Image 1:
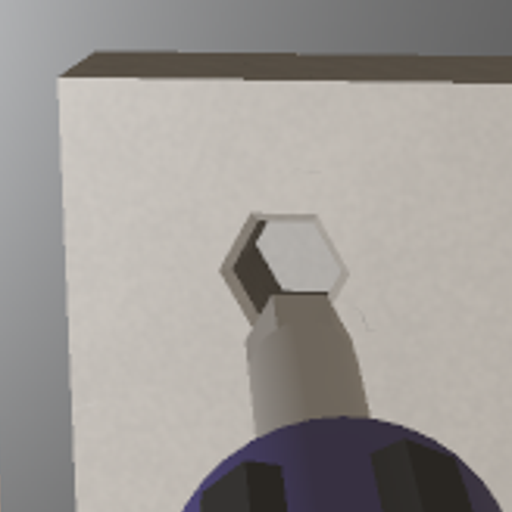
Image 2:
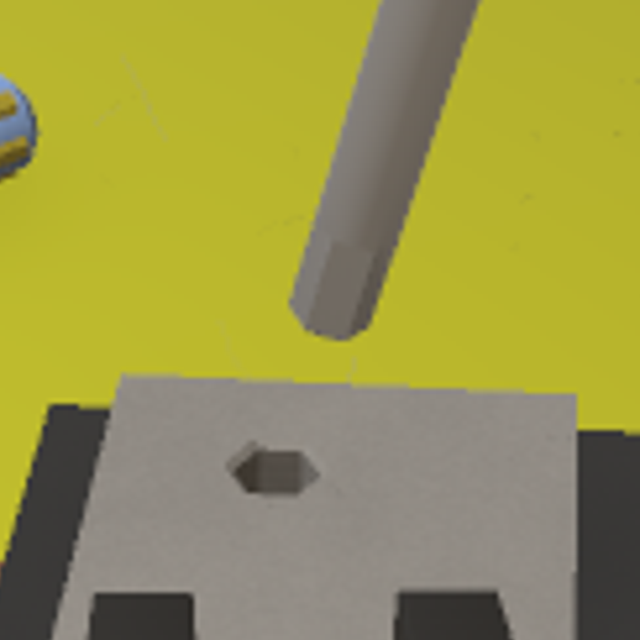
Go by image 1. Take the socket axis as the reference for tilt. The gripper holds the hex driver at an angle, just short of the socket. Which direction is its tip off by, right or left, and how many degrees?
Left, 14 degrees

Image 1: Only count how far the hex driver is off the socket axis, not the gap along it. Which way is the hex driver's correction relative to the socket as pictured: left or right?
Left

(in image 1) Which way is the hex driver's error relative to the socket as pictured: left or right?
Right
